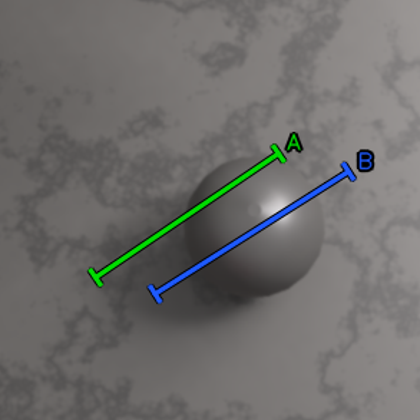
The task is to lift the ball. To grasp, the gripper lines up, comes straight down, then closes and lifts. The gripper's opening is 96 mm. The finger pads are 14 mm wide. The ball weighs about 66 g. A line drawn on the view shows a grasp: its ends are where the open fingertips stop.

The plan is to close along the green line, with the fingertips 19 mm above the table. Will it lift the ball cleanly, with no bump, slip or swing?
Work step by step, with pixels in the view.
Open fingertips: [95, 277] and [278, 153]
Way in: clear.
The fingers overlap it by 35 mm from their tips.
They only catch its edge, so the first finger pushes it aside.
Answer: No.
